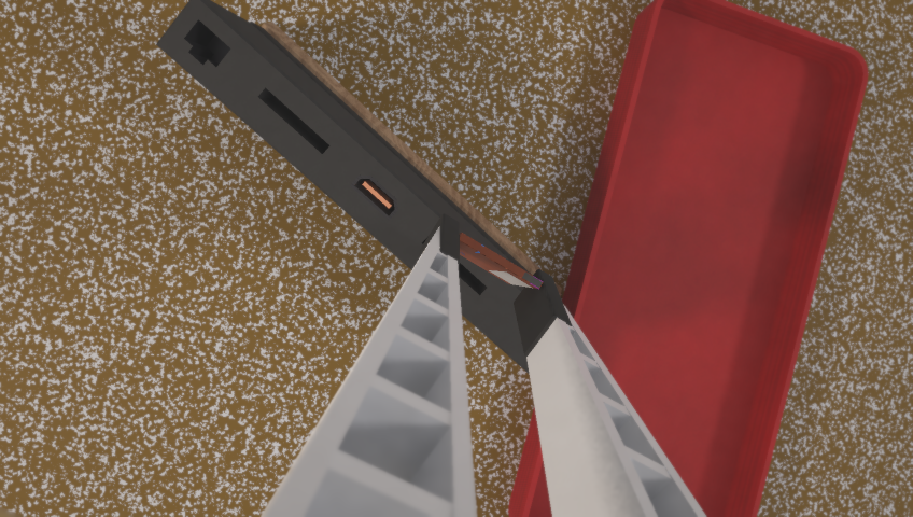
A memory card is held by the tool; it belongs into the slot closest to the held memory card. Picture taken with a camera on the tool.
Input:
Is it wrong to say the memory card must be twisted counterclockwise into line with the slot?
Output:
Yes
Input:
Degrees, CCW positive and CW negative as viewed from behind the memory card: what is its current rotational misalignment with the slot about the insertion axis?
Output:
11°
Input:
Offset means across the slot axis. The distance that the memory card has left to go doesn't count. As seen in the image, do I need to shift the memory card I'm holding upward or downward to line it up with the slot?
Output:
downward
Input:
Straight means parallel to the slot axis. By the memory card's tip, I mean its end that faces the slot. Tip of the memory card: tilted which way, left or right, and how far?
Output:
9° to the left
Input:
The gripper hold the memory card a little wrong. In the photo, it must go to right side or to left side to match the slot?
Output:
Left side
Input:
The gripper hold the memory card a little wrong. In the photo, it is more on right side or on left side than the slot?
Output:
Right side
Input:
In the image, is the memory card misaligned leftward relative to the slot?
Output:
No
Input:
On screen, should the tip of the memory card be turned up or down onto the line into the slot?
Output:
up
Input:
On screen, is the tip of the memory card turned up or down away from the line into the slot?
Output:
down
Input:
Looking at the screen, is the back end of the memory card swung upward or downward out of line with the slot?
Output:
upward
